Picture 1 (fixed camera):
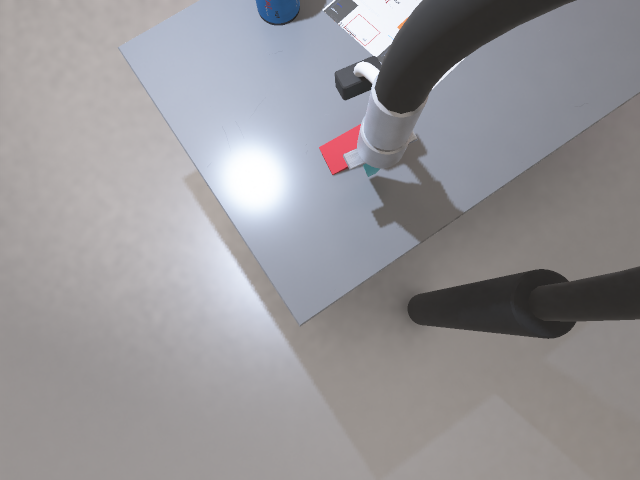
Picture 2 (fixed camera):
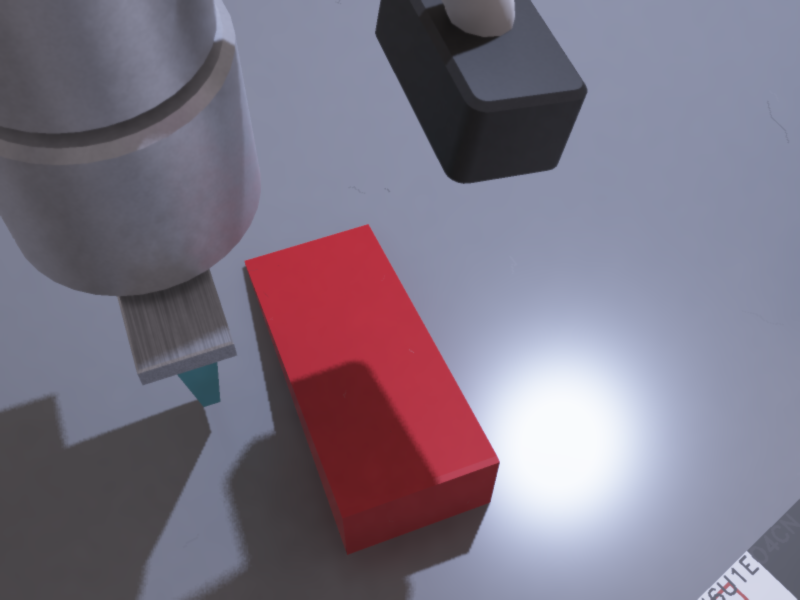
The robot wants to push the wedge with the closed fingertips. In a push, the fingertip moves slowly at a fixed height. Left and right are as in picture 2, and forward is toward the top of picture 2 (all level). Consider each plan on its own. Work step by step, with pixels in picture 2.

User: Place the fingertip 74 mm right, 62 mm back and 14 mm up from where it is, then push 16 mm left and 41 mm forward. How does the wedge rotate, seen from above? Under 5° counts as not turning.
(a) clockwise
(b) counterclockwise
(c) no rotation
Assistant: Center of mass: [374, 399]
Path: [452, 575] to [394, 432]
The line of the push goes through the center of mass.
That leaves almost no lever to turn it.
Answer: c

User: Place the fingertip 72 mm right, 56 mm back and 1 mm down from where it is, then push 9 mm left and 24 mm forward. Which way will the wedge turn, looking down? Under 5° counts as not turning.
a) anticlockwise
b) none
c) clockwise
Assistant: Center of mass: [374, 399]
Path: [442, 572] to [409, 489]
The line of the push goes through the center of mass.
That leaves almost no lever to turn it.
Answer: b

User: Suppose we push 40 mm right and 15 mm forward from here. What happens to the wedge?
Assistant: Center of mass: [374, 399]
Path: [207, 389] to [339, 347]
Looking along the push, its line passes 22 mm left of the center of mass.
Pushing on the left turns it clockwise.
Answer: It slides, and turns clockwise by about 20° (seen from above).

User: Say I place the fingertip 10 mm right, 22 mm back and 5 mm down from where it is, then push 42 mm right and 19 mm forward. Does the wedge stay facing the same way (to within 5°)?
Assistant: Center of mass: [374, 399]
Path: [236, 461] to [377, 404]
The line of the push goes through the center of mass.
That leaves almost no lever to turn it.
Answer: Yes

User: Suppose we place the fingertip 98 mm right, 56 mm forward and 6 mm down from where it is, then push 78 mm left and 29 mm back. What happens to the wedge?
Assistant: Center of mass: [374, 399]
Path: [511, 254] to [281, 326]
Looking along the push, its line passes 39 mm right of the center of mass.
Pushing on the right turns it counterclockwise.
Answer: It slides, and turns counterclockwise by about 40° (seen from above).

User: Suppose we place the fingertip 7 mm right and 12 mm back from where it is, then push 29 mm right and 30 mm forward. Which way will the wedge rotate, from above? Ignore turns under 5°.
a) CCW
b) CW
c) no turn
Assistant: Center of mass: [374, 399]
Path: [226, 425] to [326, 340]
Looking along the push, its line passes 26 mm left of the center of mass.
Pushing on the left turns it clockwise.
Answer: b

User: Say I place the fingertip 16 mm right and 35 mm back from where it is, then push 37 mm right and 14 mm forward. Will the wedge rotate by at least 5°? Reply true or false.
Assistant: Center of mass: [374, 399]
Path: [249, 497] to [376, 453]
Looking along the push, its line passes 17 mm right of the center of mass.
Pushing on the right turns it counterclockwise.
Answer: true
